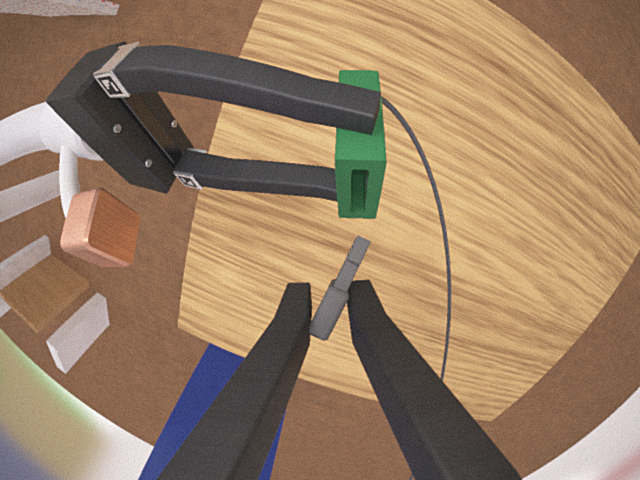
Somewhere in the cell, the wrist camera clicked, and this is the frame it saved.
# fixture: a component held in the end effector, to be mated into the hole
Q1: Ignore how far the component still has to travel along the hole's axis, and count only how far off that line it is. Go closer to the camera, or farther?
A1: Closer.
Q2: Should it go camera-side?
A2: Yes.
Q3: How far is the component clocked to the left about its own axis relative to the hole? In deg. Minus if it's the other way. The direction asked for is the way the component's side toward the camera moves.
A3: -5
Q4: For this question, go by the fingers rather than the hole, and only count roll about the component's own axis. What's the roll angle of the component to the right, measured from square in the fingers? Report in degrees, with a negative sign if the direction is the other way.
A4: -3
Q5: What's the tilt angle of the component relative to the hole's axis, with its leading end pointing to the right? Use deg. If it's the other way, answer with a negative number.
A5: 24
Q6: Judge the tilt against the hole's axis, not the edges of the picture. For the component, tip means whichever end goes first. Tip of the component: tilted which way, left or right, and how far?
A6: 24° to the right
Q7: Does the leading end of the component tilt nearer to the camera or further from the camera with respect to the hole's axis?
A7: nearer
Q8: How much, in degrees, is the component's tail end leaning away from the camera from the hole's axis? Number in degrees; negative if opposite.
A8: 16
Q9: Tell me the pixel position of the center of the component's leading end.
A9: [361, 240]
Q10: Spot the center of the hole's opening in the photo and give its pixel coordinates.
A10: [358, 194]
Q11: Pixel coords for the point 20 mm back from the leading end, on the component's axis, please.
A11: [340, 285]
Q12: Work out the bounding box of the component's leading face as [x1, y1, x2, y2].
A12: [354, 235, 371, 244]
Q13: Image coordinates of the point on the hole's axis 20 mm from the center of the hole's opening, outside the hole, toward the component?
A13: [358, 242]
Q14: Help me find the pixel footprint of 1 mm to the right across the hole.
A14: 2.6
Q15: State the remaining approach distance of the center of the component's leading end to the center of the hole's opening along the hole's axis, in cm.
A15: 1.46 cm
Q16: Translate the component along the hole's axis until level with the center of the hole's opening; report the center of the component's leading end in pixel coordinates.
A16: [362, 207]
